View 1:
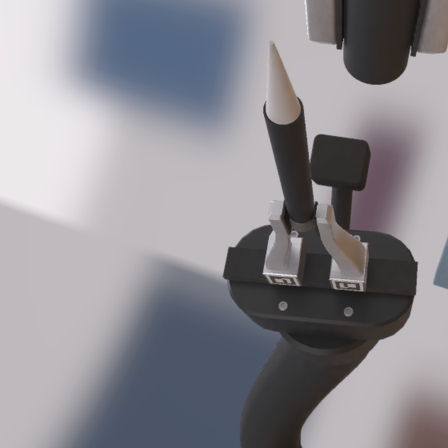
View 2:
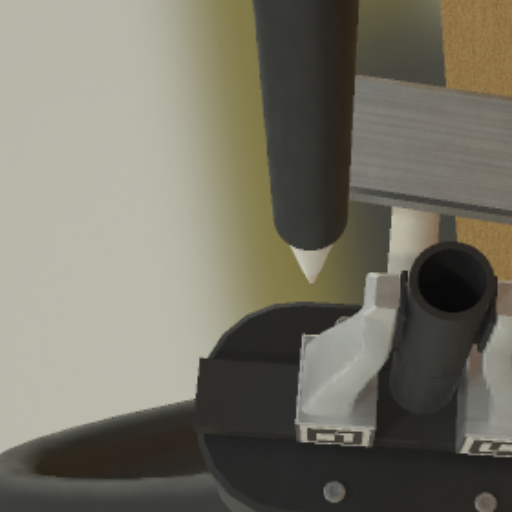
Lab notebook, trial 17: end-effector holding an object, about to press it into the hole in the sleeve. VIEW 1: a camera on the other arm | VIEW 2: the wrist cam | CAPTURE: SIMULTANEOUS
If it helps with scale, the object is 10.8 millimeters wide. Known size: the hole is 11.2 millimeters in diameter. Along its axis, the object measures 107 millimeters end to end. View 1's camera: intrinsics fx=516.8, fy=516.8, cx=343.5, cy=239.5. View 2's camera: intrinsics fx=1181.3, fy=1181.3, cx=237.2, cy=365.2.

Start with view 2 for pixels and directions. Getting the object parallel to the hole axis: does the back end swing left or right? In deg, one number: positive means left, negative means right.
0

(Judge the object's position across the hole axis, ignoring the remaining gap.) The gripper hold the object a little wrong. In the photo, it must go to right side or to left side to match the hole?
Right side

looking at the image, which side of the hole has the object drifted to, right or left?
left

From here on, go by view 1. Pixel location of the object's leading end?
(271, 42)

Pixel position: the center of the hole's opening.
(375, 57)

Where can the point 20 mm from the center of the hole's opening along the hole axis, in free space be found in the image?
(370, 109)

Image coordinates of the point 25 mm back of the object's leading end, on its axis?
(283, 107)

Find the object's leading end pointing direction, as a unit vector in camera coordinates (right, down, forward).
[0.01, -0.33, -0.95]

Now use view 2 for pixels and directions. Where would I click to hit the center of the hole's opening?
(452, 280)

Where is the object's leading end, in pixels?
(311, 280)

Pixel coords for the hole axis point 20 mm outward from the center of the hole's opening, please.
(466, 232)

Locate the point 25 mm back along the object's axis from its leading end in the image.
(310, 218)

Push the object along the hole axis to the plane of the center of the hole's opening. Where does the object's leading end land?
(311, 280)

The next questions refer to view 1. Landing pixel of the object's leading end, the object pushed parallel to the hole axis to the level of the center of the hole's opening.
(271, 41)
